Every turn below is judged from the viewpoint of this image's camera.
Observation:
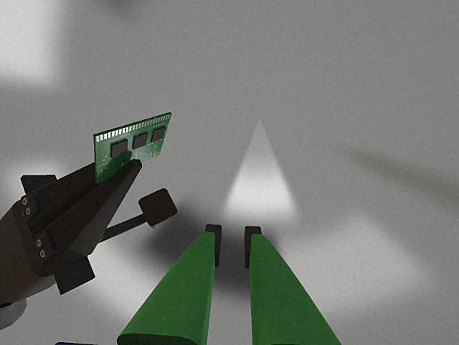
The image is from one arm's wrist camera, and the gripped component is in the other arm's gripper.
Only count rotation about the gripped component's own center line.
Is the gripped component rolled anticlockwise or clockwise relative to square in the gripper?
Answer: anticlockwise
